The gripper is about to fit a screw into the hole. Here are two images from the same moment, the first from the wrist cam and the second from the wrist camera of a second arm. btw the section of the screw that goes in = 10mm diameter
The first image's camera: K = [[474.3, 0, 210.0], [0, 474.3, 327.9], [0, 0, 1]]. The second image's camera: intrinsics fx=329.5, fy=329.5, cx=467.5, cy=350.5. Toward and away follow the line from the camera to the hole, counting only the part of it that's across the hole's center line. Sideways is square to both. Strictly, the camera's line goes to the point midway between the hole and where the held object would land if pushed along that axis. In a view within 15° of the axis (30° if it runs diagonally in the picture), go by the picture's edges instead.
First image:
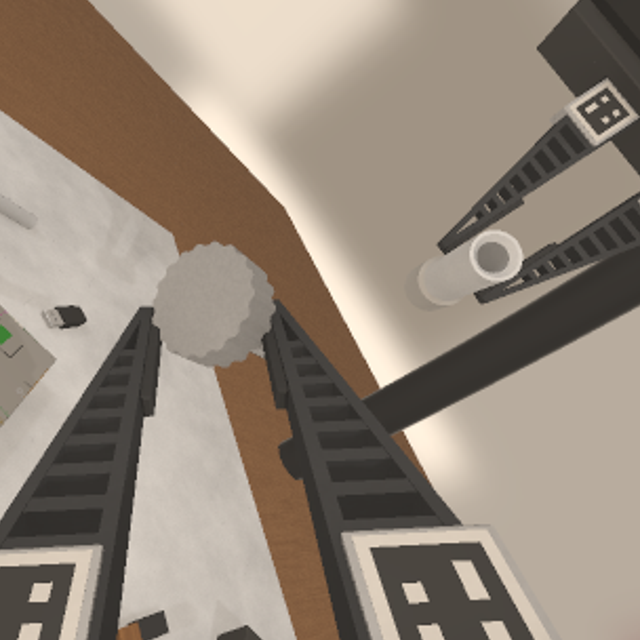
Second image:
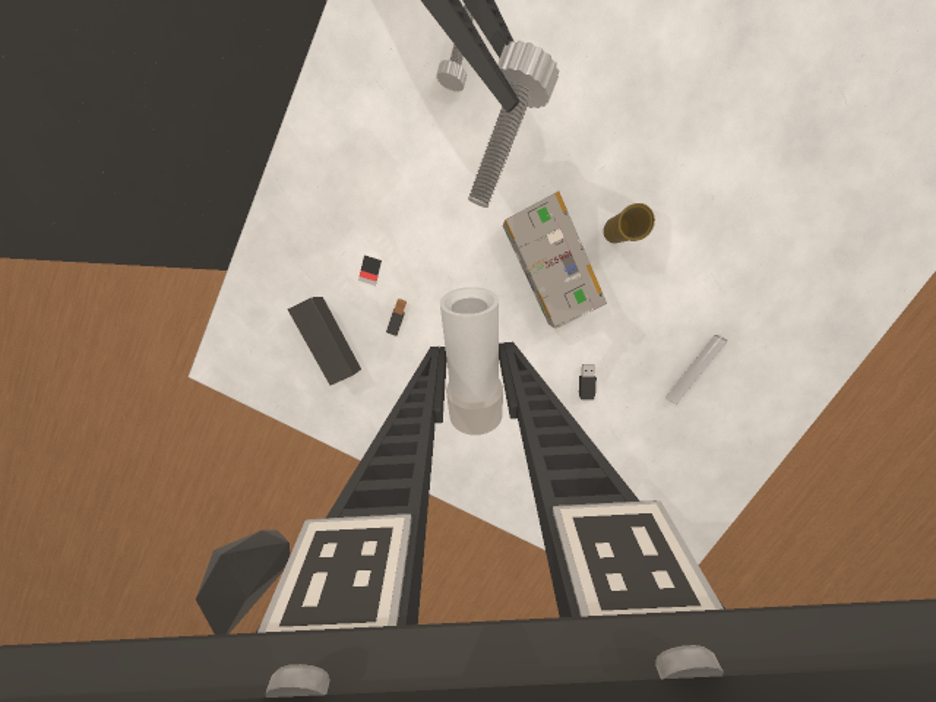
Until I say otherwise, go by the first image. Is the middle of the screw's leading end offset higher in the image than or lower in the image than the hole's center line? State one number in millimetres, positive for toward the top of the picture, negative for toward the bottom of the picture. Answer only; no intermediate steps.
-5.5

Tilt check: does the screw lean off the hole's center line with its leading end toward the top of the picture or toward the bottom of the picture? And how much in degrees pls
down, 22 degrees

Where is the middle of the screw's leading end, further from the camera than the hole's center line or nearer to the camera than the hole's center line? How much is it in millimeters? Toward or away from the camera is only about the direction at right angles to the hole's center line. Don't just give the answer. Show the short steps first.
The first image: leading end at (304, 359), hole at (496, 255)
The second image: leading end at (477, 203), hole at (469, 300)
Let g be the gap along the axis, d the offset away from the first image's camera, and s the offset downward in the first image
s ≈ 5.5 mm
In the first image it looks -53.7 mm out along the axis: 0.56 g + 0.83 d - 0.02 s = -53.7
In the second image it looks 41.3 mm out along the axis: 0.87 g - 0.48 d + 0.08 s = 41.3
Solving: g = 8.3 mm, d = -70.1 mm
Answer: nearer, 70.1 mm

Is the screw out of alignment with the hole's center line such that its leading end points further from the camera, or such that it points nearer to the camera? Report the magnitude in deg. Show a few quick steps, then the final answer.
Leading end at (304, 359)
50 mm back along its center line: (211, 305)
If it were straight, that would be at (356, 343)
The difference has a component of 107.3 px nearer to the camera
At about 5.16 px/mm, that's 107.3 / 5.16 = 20.8 mm
Its back end leans asin(20.8 / 50) = 25° that way, so its leading end points further from the camera
Answer: further, 25 degrees

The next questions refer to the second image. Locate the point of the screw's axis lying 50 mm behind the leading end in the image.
(526, 76)

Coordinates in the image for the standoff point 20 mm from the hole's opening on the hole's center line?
(464, 228)

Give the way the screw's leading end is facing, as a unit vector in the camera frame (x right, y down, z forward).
[-0.38, 0.89, 0.24]

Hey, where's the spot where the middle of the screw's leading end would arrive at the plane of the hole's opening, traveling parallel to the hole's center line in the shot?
(478, 222)

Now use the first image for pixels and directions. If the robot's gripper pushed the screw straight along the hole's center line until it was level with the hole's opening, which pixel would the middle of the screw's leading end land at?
(299, 361)

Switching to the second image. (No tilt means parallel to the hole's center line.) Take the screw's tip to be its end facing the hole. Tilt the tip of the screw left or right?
Right

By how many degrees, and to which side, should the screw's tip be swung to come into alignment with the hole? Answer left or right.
25 degrees, right
